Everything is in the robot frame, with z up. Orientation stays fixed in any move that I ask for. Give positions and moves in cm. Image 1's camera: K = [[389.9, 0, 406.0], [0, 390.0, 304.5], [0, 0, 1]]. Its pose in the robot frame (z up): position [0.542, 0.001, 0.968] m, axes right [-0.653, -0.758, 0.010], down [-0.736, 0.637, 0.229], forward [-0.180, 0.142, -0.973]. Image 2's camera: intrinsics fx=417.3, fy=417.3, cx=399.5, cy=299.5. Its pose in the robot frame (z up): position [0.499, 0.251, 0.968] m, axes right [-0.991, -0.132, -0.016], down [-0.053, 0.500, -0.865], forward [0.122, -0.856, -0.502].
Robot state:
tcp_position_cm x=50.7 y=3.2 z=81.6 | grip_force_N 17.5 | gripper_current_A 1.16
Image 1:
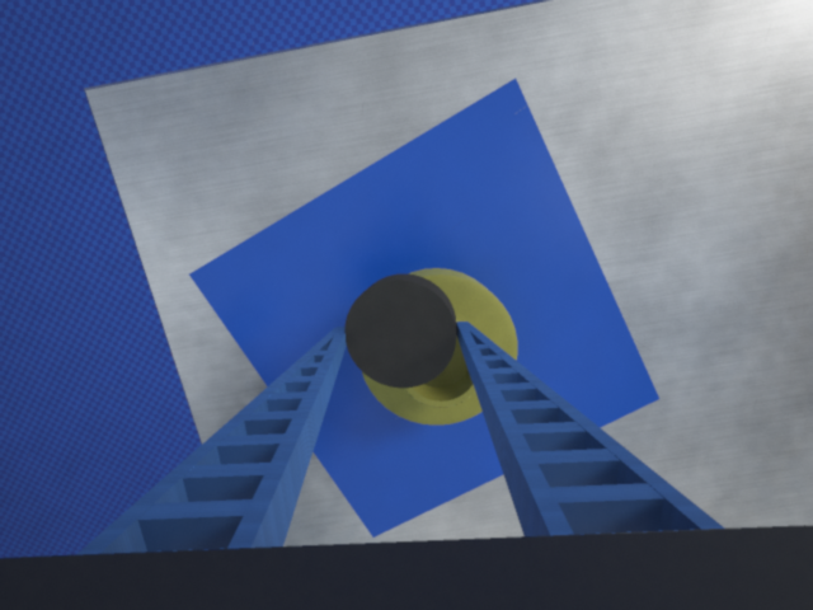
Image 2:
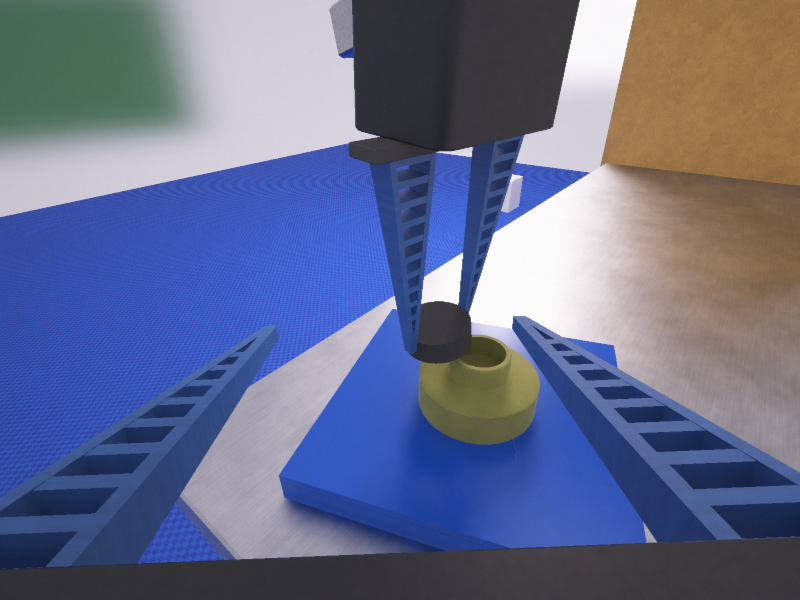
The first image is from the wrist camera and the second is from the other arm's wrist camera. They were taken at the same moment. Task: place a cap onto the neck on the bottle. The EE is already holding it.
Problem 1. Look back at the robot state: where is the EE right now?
x=50.7 y=3.2 z=81.6

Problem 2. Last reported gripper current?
1.16 A

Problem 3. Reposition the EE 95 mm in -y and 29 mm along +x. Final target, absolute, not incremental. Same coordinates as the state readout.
x=53.6 y=-6.3 z=81.6
